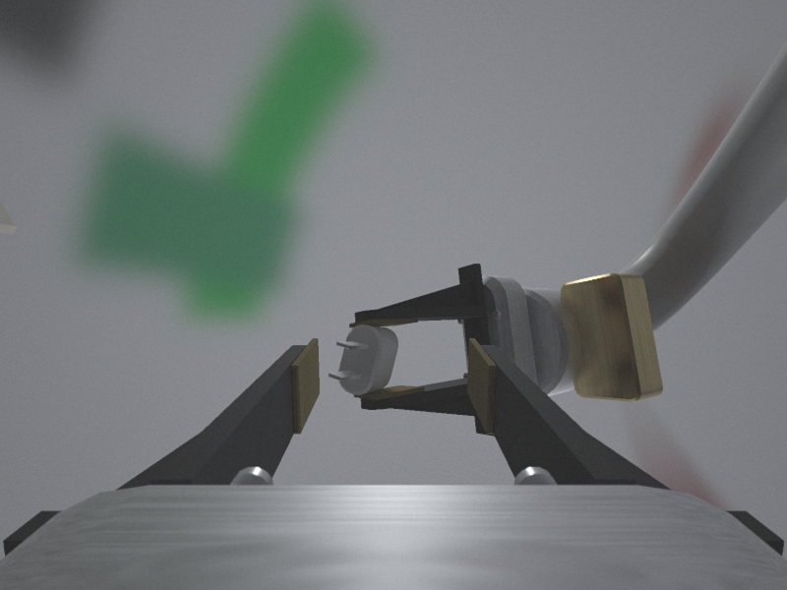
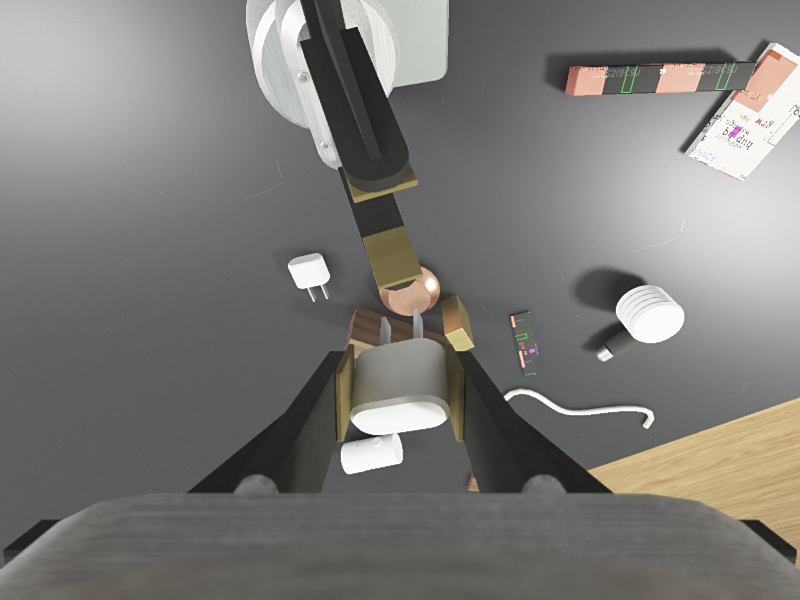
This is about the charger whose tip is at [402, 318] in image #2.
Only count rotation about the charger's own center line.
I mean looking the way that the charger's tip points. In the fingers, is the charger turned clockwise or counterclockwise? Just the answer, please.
counterclockwise
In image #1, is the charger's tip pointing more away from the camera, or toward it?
toward
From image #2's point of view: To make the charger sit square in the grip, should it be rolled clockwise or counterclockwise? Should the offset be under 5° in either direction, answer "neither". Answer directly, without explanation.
clockwise
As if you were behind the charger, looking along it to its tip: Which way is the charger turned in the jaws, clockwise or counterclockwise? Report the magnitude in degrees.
20° counterclockwise
